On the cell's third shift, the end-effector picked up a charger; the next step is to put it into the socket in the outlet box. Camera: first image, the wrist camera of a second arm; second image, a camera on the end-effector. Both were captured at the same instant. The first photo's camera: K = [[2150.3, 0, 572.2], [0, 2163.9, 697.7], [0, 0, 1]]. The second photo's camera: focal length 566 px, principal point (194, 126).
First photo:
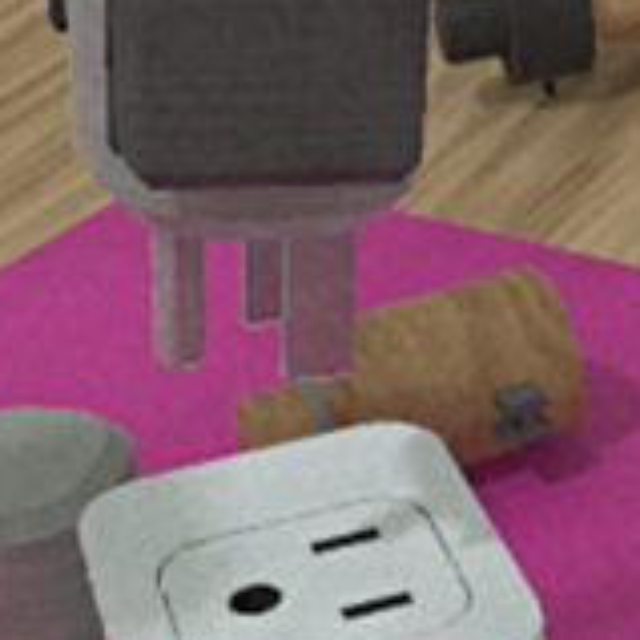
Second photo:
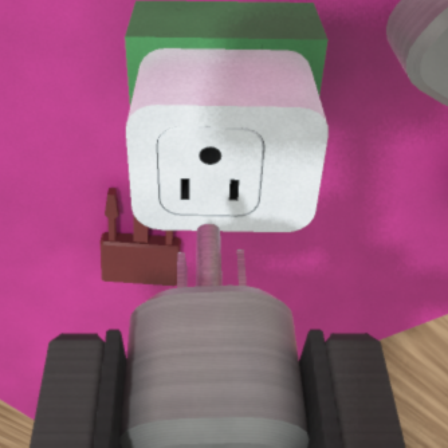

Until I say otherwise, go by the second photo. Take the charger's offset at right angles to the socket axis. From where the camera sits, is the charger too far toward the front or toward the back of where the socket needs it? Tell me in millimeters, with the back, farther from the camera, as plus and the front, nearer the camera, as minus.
-3 mm

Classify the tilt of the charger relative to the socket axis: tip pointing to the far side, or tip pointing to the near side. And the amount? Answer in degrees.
Near side, 11 deg

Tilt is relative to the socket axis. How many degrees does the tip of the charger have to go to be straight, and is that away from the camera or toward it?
11°, away from the camera
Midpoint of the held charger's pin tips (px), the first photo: (241, 354)
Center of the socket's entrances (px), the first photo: (312, 585)
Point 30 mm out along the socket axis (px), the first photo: (262, 316)
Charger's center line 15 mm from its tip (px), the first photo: (243, 198)
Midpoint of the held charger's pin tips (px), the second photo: (210, 244)
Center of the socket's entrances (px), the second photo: (209, 174)
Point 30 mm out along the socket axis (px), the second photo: (209, 264)
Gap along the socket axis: 27 mm
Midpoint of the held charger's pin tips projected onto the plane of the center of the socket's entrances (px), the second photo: (210, 166)
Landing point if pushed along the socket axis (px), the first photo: (287, 590)

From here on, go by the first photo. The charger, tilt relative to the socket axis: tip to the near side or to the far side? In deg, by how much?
Near side, 3 deg

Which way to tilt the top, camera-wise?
Toward the camera.

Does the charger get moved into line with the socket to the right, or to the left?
right

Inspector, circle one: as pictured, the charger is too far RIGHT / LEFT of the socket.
Left
